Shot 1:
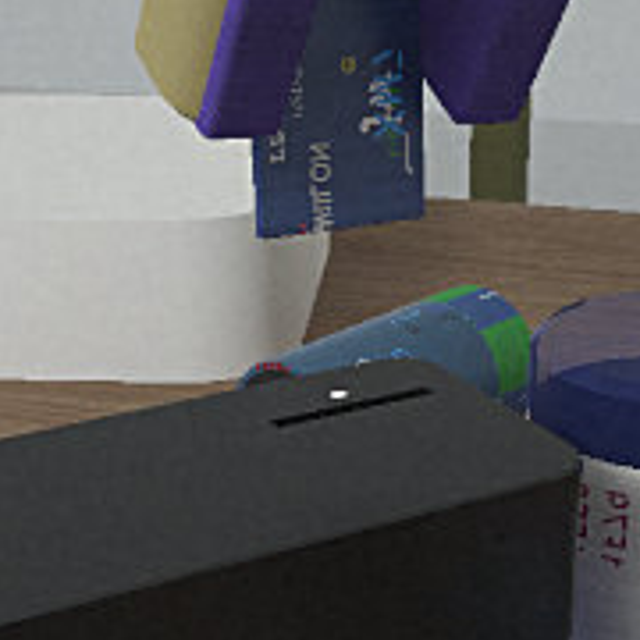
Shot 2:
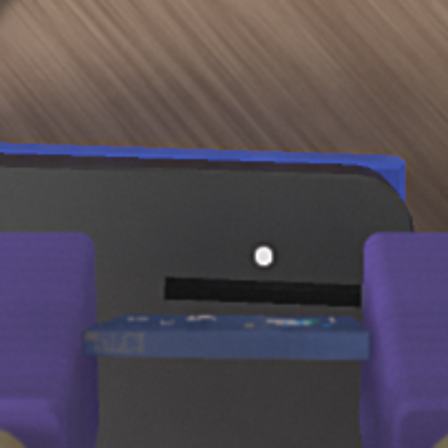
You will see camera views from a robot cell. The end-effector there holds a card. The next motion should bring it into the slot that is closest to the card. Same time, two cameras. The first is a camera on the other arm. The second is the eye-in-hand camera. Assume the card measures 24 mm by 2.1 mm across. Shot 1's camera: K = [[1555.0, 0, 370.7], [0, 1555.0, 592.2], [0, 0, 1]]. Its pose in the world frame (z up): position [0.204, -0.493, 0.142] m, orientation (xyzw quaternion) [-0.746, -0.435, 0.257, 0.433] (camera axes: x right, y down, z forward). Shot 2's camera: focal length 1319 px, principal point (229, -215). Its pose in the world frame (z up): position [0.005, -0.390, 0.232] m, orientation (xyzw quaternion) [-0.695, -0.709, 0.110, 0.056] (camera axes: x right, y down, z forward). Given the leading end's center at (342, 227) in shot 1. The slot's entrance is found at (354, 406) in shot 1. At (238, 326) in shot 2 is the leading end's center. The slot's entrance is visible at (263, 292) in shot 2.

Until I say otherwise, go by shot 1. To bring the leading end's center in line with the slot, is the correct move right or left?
right

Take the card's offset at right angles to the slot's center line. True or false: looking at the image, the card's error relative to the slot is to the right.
False

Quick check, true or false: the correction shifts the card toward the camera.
False

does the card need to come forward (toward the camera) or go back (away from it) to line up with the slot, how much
back, 0.7 mm

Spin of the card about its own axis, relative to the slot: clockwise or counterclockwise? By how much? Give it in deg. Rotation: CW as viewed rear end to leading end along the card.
1° counterclockwise

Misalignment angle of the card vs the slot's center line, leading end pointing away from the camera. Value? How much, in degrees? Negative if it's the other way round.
-6

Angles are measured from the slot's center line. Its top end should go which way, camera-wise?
Toward the camera.

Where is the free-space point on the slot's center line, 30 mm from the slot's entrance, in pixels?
(351, 189)

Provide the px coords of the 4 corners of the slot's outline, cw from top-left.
(269, 420), (425, 386), (434, 392), (278, 427)

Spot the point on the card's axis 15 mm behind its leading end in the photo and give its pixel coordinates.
(337, 106)

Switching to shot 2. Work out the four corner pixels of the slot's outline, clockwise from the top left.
(165, 277), (362, 285), (362, 307), (164, 299)

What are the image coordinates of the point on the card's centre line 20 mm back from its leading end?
(231, 336)

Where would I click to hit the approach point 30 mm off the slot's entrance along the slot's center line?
(248, 333)

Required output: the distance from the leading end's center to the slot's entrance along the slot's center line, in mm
25.3

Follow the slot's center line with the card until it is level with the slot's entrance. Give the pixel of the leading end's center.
(252, 293)

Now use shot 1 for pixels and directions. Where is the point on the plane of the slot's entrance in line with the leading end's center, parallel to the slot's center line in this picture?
(345, 408)
